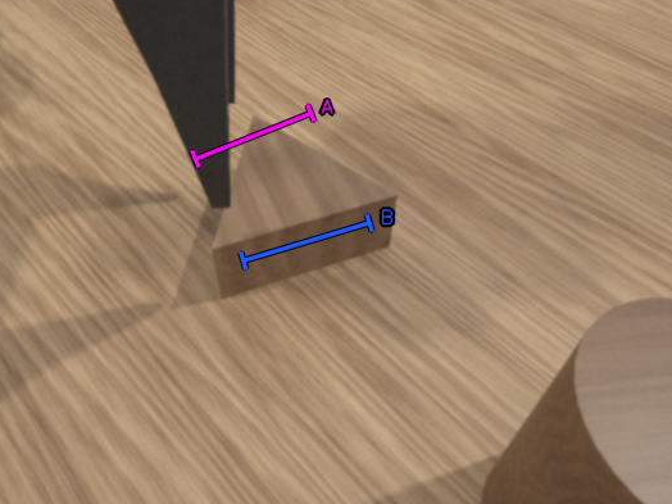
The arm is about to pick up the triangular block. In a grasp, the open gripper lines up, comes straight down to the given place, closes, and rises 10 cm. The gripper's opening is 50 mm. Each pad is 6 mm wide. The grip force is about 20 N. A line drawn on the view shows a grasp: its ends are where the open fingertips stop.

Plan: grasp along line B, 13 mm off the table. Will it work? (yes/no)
no
